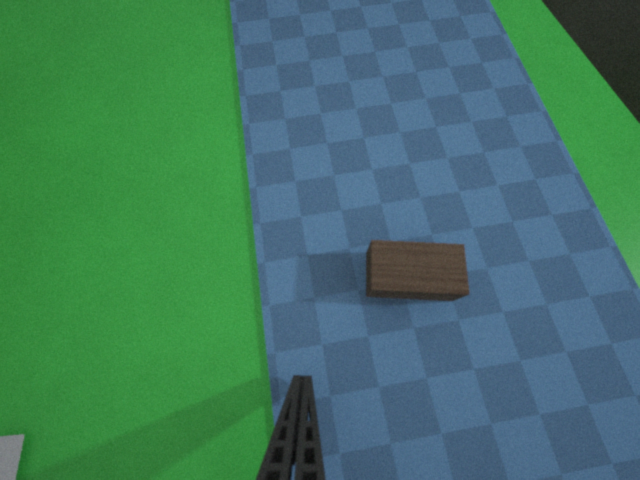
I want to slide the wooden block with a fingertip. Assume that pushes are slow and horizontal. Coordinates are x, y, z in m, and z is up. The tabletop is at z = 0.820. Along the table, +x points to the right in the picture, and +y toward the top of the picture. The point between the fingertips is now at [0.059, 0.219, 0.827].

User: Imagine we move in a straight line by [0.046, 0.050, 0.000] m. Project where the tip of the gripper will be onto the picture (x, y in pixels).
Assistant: [390, 279]

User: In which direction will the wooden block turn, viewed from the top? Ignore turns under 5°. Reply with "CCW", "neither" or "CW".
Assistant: CW

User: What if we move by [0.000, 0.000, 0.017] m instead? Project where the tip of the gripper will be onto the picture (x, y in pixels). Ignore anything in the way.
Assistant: [300, 385]

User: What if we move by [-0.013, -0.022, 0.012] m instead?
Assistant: [268, 442]
